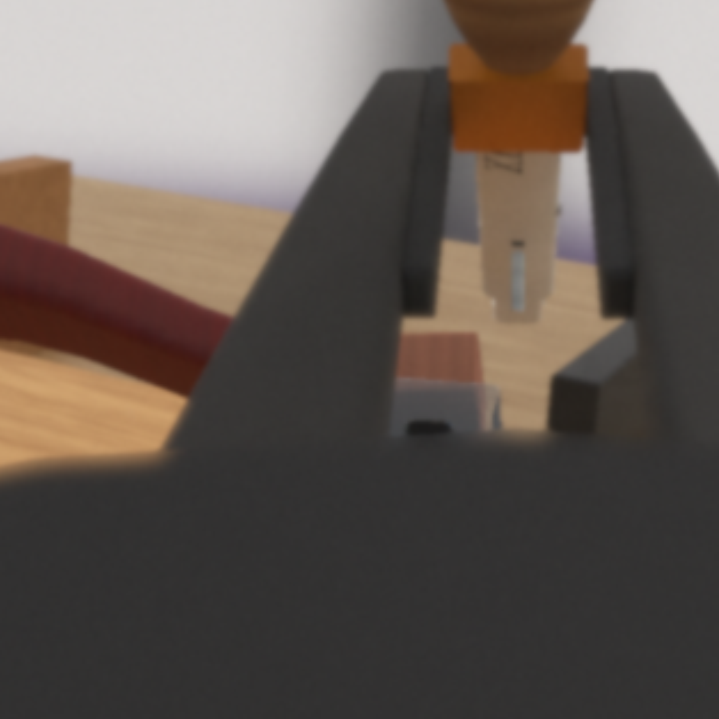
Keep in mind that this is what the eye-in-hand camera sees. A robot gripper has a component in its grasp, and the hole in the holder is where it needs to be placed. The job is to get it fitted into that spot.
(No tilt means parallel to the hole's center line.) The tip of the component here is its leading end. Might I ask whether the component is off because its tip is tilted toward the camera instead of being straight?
No
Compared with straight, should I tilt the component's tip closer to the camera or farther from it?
Closer to the camera.
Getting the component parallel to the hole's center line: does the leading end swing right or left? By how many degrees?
7° left
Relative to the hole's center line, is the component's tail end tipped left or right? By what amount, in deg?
7° left
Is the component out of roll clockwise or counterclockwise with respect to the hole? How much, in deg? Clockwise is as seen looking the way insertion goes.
0°
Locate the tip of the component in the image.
(518,315)
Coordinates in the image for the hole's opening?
(429,430)
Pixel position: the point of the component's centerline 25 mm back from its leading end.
(518,217)
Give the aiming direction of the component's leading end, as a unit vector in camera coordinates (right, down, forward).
[0.02, 0.51, 0.86]
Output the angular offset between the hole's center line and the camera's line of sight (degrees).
27
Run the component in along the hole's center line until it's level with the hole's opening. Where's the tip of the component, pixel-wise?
(482,435)
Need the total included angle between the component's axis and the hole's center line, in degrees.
12
